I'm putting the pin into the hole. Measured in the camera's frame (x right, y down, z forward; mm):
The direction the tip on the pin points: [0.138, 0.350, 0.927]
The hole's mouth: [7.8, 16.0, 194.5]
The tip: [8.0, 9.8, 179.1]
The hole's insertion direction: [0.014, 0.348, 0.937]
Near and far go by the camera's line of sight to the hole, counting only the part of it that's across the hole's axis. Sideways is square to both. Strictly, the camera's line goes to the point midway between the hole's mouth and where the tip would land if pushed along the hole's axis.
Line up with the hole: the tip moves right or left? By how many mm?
Left, 0.3 mm

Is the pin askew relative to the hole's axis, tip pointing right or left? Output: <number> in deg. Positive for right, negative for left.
7

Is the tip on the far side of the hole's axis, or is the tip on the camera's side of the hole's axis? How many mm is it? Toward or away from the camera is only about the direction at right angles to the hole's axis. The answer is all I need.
Far side, 0.5 mm
